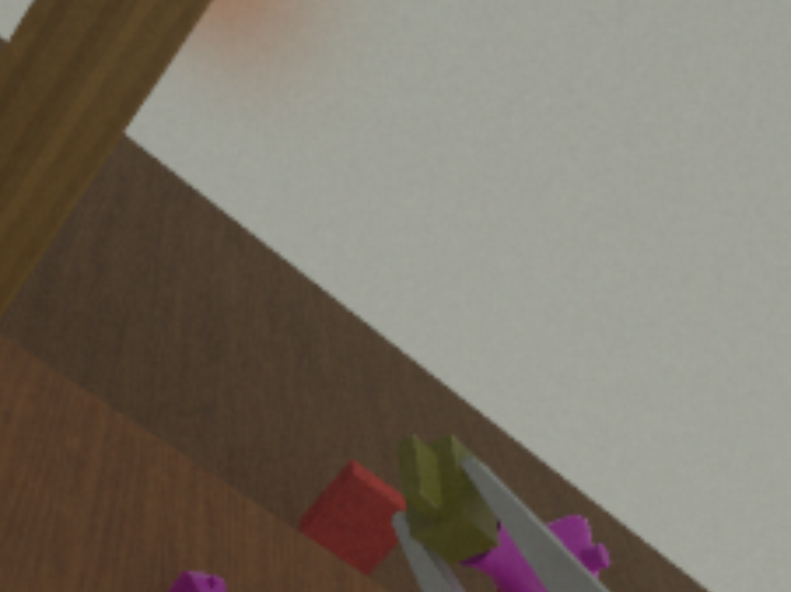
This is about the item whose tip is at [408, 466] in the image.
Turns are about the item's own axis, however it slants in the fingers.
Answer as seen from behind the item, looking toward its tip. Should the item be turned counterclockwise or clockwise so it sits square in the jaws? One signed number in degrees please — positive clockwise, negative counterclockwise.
19.9
